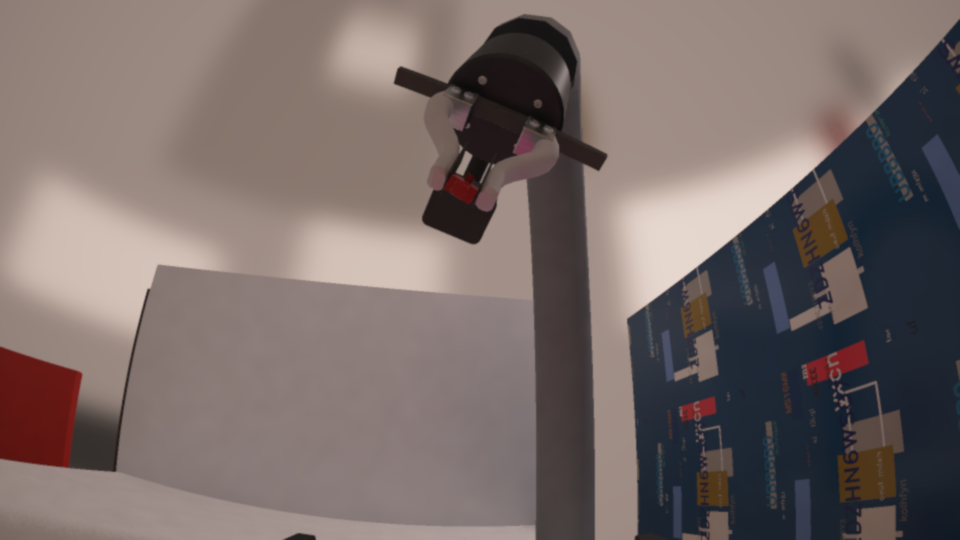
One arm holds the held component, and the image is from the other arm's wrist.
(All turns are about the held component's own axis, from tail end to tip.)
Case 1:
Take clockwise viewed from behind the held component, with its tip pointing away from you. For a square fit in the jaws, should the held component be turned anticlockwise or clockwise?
clockwise

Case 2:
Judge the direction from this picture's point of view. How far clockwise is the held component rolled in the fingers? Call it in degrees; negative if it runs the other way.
9

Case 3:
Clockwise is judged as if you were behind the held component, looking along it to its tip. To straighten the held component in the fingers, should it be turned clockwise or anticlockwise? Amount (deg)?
clockwise, 9 deg
